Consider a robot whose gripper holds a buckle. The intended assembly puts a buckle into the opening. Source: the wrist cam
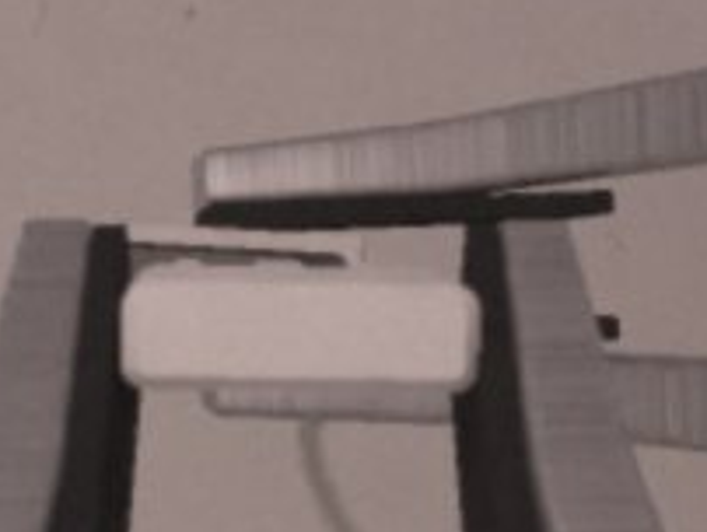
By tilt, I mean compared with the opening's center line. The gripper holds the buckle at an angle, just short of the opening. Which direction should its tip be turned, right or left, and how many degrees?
Left, 7 degrees
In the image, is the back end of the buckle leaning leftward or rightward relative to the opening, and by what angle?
Leftward, 7°
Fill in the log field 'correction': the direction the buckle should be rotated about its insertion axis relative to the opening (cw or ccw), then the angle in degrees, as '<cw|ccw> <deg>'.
cw 3
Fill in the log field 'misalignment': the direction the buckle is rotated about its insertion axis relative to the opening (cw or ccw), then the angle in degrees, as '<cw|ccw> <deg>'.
ccw 3
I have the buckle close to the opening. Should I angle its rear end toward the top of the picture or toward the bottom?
Top
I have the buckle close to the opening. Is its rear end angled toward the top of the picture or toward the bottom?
Bottom
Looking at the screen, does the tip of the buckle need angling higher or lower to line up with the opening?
Lower
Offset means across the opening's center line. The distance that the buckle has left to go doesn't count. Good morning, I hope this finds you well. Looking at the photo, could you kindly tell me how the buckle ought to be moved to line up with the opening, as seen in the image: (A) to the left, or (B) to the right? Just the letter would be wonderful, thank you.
A
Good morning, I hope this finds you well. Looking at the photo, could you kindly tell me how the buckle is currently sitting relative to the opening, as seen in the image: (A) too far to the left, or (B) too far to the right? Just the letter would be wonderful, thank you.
B
